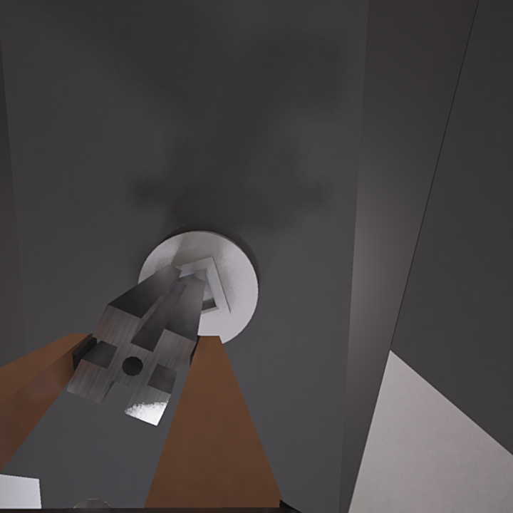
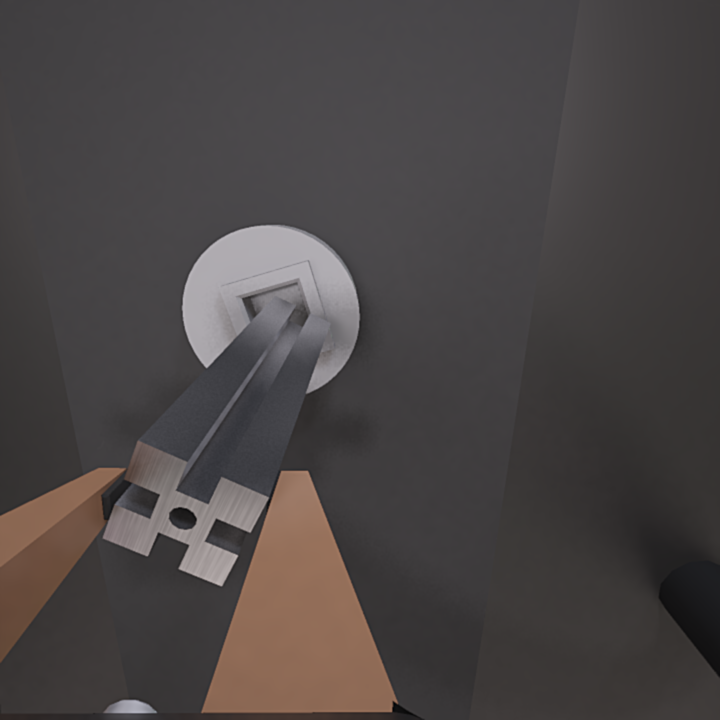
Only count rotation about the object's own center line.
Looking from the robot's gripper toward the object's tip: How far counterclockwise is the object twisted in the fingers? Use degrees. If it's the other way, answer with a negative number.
-24
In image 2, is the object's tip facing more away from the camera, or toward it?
away
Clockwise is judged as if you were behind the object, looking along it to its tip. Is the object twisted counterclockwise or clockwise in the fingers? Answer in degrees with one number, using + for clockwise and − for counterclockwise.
24
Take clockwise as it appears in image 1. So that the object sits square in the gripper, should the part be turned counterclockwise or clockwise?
counterclockwise
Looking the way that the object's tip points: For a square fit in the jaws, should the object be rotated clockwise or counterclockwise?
counterclockwise
